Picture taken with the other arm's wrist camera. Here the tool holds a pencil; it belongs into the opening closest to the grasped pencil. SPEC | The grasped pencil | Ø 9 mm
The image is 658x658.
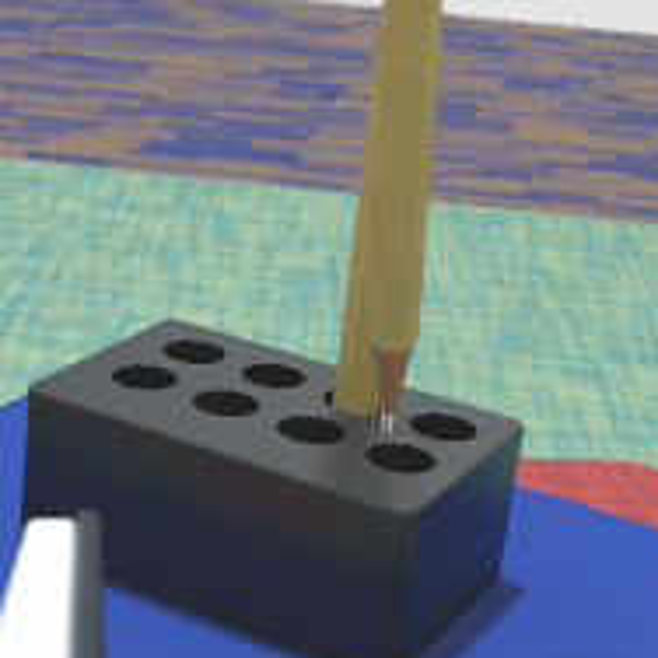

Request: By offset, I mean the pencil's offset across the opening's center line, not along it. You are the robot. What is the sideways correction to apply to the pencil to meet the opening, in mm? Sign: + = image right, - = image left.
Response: +3.1 mm
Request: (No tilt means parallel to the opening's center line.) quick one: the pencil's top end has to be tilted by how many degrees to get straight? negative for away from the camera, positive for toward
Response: -9°
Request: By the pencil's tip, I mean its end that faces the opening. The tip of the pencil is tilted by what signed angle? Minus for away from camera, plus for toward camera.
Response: -9°
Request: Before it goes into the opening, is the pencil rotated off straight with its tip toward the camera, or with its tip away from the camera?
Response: It's rotated with its tip away from the camera.
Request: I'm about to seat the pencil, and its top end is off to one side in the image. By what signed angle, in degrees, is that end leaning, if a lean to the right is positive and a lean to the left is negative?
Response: -3°
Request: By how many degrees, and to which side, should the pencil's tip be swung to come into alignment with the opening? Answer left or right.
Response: 3 degrees, left
